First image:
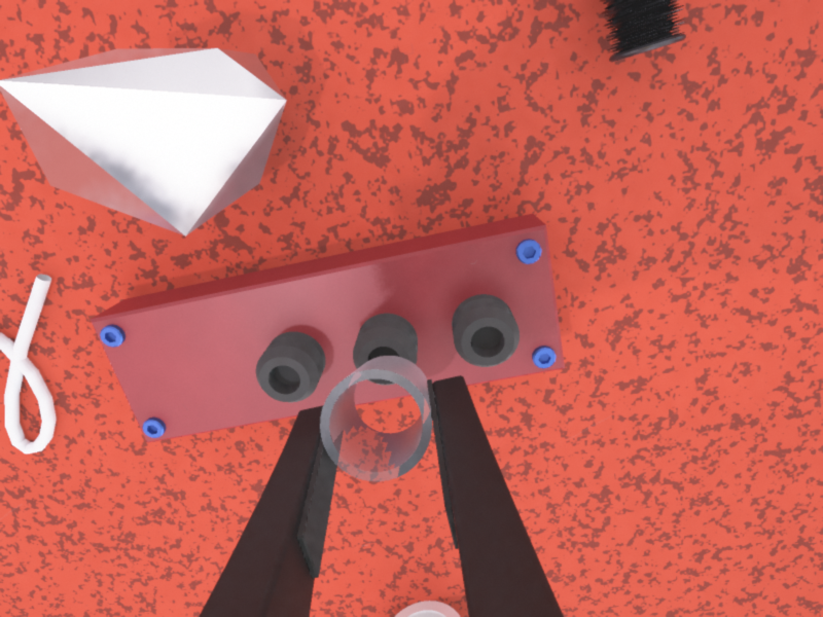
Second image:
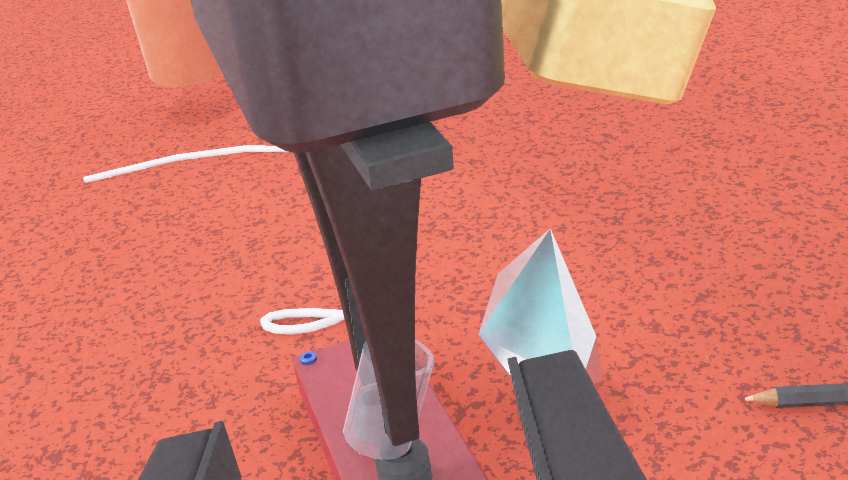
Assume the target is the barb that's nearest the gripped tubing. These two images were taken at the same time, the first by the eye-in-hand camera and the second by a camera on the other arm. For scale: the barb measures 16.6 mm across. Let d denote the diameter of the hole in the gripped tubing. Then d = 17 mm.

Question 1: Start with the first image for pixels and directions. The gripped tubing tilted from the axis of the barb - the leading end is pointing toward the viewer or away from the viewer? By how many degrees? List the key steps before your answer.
If it were straight, the gripped tubing would be seen about 30° from end-on
It's seen about 11° from end-on
Its rear end leans 30 - 11 = 19° toward the viewer, so its leading end points away from the viewer
Answer: 19 degrees away
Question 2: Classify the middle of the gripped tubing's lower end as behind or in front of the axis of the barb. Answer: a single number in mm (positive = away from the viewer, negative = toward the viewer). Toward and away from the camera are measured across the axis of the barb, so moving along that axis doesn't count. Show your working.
The first image: leading end at (389, 397), barb at (383, 361)
The second image: leading end at (377, 436), barb at (400, 447)
Let g be the gap along the axis, d the offset away from the first image's camera, and s the offset to the right in the first image
s ≈ 2.7 mm
In the first image it looks 8.4 mm out along the axis: 0.44 g + 0.9 d - 0.02 s = 8.4
In the second image it looks 4.4 mm out along the axis: 0.74 g + 0.11 d - 0.66 s = 4.4
Solving: g = 7.5 mm, d = 5.7 mm
Answer: 5.7
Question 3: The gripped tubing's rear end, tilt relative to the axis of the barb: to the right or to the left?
Left
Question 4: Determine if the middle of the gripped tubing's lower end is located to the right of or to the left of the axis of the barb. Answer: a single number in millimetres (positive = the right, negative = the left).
2.7
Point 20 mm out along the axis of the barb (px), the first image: (376, 402)
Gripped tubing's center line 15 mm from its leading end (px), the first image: (383, 409)
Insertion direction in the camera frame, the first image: [0.03, -0.34, 0.94]
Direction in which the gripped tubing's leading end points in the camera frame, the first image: [0.04, 0.01, 1.00]
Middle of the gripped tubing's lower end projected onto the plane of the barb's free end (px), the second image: (380, 455)
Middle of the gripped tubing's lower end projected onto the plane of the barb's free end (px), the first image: (391, 383)
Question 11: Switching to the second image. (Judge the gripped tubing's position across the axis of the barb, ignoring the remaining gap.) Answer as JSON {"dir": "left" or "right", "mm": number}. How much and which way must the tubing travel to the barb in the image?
{"dir": "right", "mm": 6.1}
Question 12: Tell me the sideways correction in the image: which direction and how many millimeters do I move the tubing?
Right, 6.1 mm
